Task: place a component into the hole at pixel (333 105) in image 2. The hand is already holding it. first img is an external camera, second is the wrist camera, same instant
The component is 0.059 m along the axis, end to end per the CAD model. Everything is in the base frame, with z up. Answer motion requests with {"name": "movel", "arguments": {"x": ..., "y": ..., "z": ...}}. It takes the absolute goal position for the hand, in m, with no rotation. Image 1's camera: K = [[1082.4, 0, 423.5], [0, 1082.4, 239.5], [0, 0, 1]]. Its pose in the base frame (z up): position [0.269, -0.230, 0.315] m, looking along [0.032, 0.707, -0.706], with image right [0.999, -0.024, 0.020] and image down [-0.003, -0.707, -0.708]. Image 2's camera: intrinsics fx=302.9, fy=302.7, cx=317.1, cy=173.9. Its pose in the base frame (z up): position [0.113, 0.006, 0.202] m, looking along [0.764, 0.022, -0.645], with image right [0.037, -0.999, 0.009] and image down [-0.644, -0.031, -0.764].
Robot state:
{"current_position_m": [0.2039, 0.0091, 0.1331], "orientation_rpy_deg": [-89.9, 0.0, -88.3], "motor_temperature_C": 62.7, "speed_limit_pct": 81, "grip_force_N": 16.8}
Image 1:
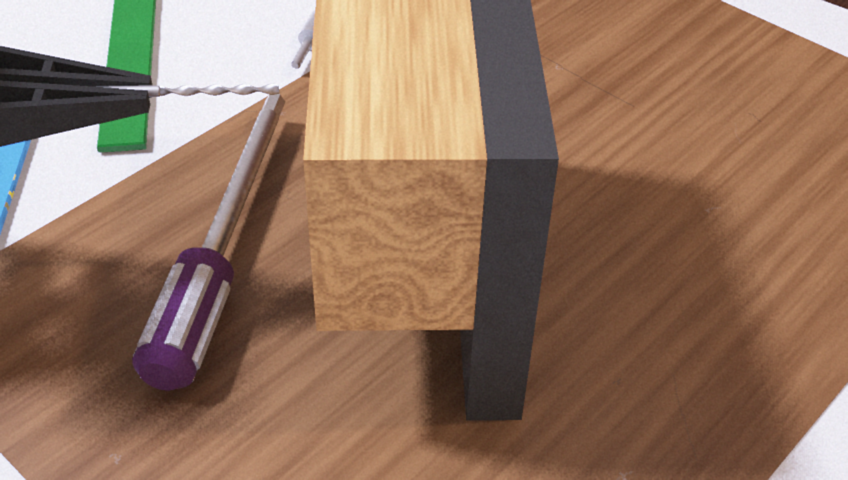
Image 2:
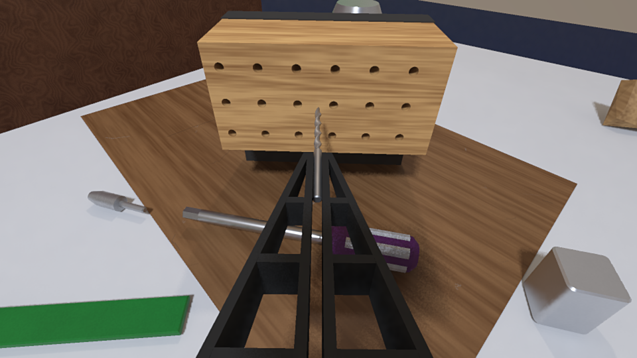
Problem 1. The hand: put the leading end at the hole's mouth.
{"name": "movel", "arguments": {"x": 0.2151, "y": 0.0019, "z": 0.1300}}
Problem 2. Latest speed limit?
81%
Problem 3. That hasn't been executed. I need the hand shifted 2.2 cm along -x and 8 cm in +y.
{"name": "movel", "arguments": {"x": 0.1819, "y": 0.0891, "z": 0.1331}}
